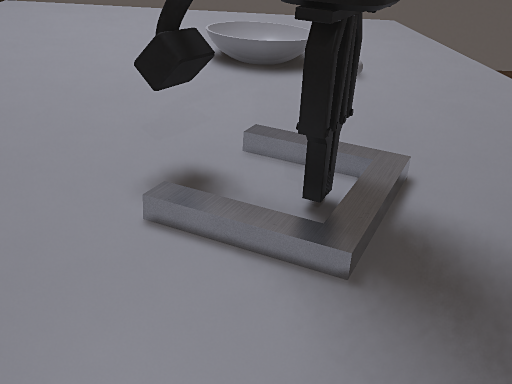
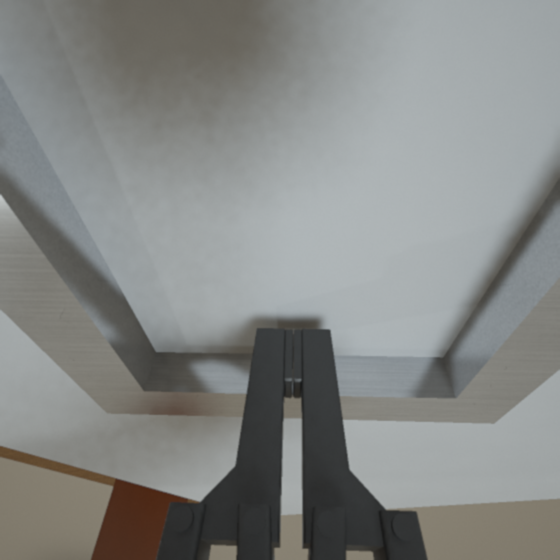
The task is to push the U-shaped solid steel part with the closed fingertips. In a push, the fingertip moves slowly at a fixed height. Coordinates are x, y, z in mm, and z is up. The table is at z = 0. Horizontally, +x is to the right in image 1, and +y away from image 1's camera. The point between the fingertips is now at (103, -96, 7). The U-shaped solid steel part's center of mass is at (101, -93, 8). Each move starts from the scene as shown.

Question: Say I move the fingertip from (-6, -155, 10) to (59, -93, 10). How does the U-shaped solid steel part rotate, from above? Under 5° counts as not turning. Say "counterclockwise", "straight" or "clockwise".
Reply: clockwise

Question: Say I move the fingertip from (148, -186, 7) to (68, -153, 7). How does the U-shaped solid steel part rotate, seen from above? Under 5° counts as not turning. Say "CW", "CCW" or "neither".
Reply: CW

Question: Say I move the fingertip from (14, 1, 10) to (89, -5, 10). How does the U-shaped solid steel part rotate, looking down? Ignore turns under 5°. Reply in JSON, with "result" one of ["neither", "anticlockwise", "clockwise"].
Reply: {"result": "clockwise"}
